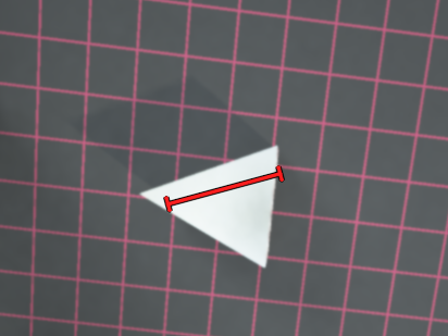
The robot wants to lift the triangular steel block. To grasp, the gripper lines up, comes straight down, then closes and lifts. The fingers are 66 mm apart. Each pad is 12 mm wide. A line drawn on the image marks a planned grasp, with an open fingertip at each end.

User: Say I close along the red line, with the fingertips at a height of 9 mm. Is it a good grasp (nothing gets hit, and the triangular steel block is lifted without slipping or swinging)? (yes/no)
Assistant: no
